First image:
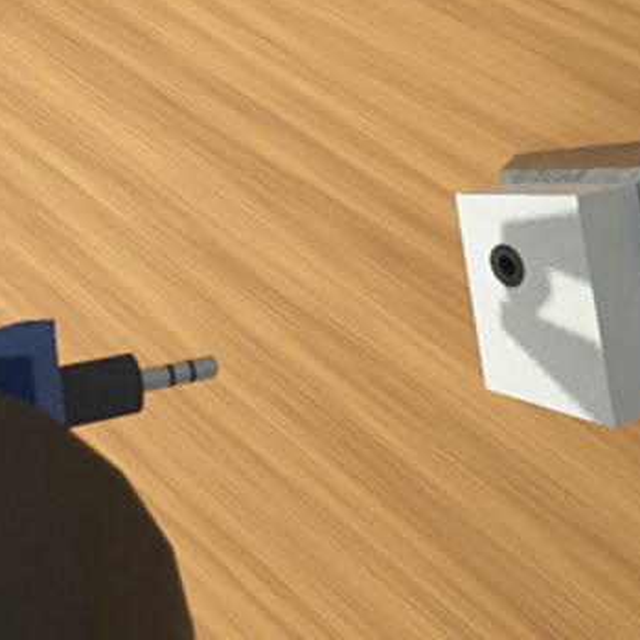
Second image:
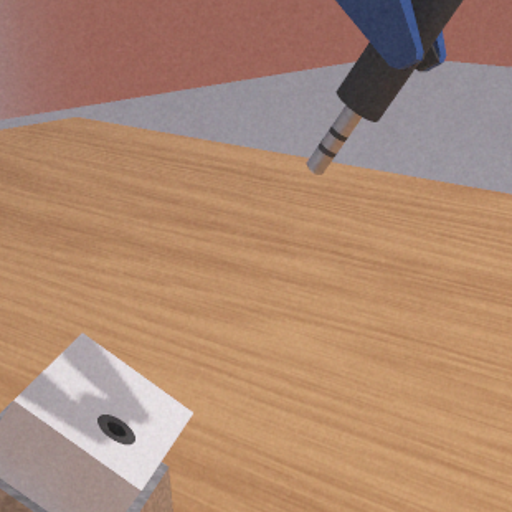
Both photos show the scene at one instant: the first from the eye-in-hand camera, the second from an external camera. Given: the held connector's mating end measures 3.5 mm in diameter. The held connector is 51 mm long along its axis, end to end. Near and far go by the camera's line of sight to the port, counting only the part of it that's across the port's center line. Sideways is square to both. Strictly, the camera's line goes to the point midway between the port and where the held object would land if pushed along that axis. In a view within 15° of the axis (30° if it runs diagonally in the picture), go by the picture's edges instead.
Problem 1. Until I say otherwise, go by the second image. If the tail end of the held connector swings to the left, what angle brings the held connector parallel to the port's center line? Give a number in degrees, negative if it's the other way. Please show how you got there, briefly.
Leading end at (313, 170)
30 mm back along its center line: (411, 27)
If it were straight, that would be at (415, 27)
The difference has a component of 3.7 px to the left
At about 6.08 px/mm, that's 3.7 / 6.08 = 0.6 mm
Its tail end leans asin(0.6 / 30) = 1° that way, so its leading end points to the right
So: -1

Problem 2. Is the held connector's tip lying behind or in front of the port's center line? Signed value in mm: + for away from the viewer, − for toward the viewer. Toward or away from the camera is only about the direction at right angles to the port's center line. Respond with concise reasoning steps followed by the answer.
The second image: leading end at (313, 170), port at (116, 429)
The first image: leading end at (215, 365), port at (506, 265)
Let g be the gap along the axis, d the offset away from the second image's camera, and s the offset to the right in the second image
s ≈ 1.5 mm
In the second image it looks 56.9 mm out along the axis: 0.88 g + 0.48 d = 56.9
In the first image it looks 3.8 mm across the axis (down is positive): 0.97 d - 0.26 s = 3.8
Solving: g = 62.3 mm, d = 4.3 mm
So: 4.3

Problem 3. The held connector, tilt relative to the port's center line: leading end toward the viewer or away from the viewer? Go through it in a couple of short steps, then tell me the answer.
Leading end at (313, 170)
30 mm back along its center line: (411, 27)
If it were straight, that would be at (415, 27)
The difference has a component of 1.7 px toward the viewer
At about 0.91 px/mm, that's 1.7 / 0.91 = 1.9 mm
Its tail end leans asin(1.9 / 30) = 4° that way, so its leading end points away from the viewer
So: Away
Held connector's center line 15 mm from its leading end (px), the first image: (127, 383)
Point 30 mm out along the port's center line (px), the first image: (380, 297)
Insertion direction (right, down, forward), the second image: [-0.58, 0.71, 0.41]
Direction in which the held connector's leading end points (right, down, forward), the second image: [-0.55, 0.69, 0.46]
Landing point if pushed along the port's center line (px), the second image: (129, 425)
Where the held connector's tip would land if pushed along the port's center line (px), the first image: (504, 287)
